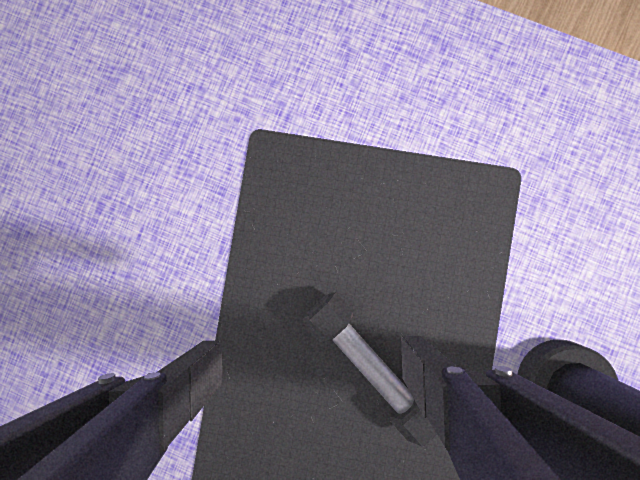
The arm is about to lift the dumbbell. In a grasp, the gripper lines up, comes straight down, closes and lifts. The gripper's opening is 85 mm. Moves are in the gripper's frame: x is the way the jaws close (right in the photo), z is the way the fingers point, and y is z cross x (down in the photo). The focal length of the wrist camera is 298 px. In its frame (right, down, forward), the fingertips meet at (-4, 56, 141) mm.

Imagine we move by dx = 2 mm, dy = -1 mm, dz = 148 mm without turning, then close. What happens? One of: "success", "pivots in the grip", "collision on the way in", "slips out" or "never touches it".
slips out
